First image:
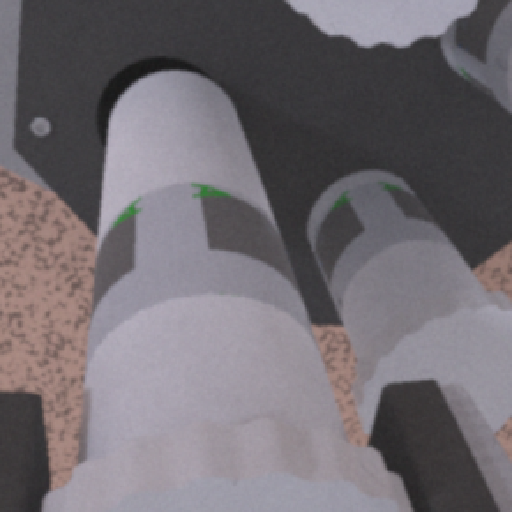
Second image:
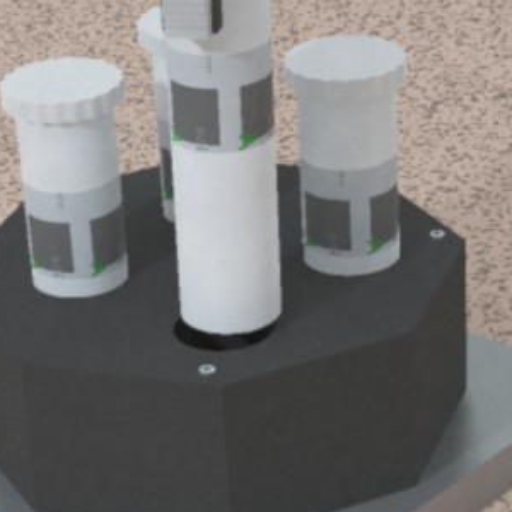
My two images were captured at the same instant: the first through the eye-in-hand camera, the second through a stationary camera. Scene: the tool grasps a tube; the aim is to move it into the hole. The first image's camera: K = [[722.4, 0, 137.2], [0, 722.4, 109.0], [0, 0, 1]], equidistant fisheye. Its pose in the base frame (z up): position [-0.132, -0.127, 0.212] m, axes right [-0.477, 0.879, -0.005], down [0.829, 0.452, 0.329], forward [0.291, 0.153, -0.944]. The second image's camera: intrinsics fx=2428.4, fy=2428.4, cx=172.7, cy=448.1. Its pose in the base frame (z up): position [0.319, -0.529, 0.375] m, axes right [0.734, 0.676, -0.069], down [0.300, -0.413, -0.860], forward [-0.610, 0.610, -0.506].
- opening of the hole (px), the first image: (161, 119)
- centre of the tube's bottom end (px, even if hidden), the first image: (173, 131)
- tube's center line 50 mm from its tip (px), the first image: (188, 254)
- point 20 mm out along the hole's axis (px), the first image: (163, 155)
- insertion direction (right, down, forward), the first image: [0.00, -0.33, 0.94]
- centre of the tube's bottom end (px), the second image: (231, 313)
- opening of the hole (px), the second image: (224, 326)
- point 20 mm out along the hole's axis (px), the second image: (219, 261)
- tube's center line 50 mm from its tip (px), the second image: (223, 145)
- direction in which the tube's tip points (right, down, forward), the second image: [0.05, 0.86, 0.50]
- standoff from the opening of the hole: 0.30 cm
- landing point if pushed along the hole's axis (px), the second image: (231, 322)
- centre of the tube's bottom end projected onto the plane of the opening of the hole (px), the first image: (173, 126)

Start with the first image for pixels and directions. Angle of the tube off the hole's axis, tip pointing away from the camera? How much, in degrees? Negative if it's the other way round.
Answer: -0.8

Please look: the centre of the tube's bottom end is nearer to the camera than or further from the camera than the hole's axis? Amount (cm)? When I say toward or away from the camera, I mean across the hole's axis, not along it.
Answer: further, 0.18 cm

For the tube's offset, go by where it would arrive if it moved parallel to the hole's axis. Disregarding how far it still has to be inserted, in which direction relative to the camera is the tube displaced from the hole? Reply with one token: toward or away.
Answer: away

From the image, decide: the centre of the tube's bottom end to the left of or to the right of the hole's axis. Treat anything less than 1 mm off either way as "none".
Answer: right

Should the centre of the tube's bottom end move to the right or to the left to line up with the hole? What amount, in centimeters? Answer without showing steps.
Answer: left, 0.24 cm

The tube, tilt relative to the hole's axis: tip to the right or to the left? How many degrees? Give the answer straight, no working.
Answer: left, 0.2°
